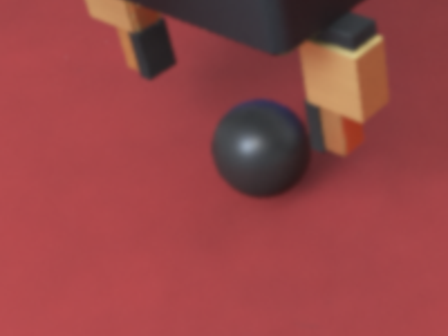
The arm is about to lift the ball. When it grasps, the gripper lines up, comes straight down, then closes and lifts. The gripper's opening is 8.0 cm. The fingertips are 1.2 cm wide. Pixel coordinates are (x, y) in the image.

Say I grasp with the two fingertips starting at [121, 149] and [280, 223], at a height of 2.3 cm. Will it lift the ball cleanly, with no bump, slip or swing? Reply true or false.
false
